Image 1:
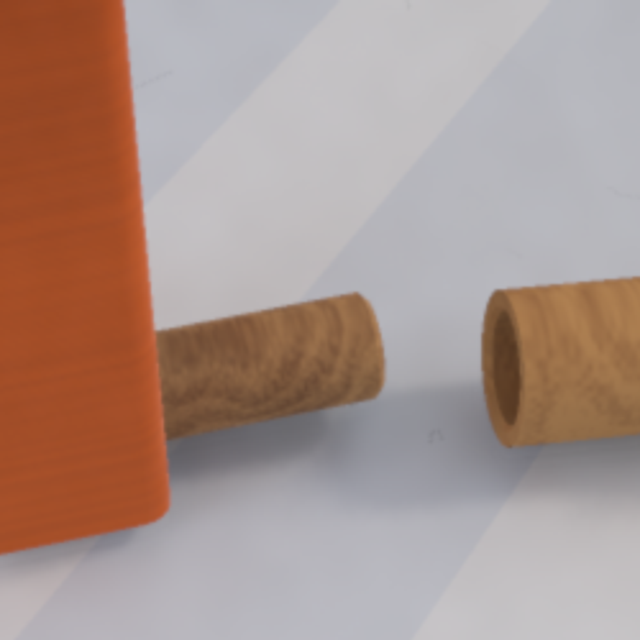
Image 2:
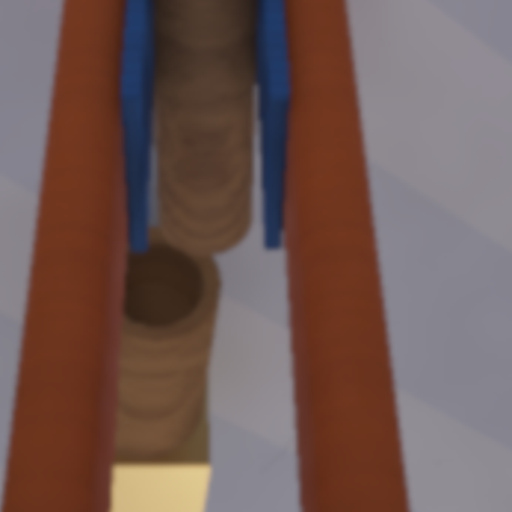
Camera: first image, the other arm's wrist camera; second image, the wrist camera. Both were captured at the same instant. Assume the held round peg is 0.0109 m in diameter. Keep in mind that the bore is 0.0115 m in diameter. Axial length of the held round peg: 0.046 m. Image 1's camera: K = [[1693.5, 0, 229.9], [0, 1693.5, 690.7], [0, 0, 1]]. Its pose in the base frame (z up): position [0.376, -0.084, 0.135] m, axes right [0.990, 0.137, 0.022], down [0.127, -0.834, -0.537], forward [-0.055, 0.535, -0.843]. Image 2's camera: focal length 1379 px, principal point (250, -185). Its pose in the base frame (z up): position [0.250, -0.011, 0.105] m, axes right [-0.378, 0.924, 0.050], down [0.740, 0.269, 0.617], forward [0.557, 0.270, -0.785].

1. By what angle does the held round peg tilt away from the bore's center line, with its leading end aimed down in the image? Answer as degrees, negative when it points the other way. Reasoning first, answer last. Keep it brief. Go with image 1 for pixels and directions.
Leading end at (372, 344)
20 mm back along its center line: (180, 382)
If it were straight, that would be at (177, 362)
The difference has a component of 19.6 px down in the image
At about 10.12 px/mm, that's 19.6 / 10.12 = 1.9 mm
Its back end leans asin(1.9 / 20) = 5° that way, so its leading end points up in the image
So: -5

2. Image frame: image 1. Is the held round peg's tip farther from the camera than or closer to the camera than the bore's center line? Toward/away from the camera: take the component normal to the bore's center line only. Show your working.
Image 1: leading end at (372, 344), bore at (502, 369)
Image 2: leading end at (205, 221), bore at (156, 281)
Let g be the gap along the axis, d the offset away from image 1's camera, and s the offset downward in image 1
s ≈ -3.7 mm
In image 1 it looks 12.8 mm out along the axis: 0.96 g + 0.27 d = 12.8
In image 2 it looks 4.9 mm across the axis (right is positive): 0.61 d - 0.79 s = 4.9
Solving: g = 12.4 mm, d = 3.2 mm
So: farther

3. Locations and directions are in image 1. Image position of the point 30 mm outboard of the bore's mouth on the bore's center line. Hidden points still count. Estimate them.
(208, 397)

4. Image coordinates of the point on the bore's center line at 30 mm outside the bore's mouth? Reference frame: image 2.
(173, 120)

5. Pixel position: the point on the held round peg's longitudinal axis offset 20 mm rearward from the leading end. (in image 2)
(205, 100)

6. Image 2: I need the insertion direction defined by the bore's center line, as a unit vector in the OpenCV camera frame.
[-0.10, 0.79, 0.61]

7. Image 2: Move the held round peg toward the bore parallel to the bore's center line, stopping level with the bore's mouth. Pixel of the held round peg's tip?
(197, 282)

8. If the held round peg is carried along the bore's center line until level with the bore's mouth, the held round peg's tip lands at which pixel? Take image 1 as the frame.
(491, 333)
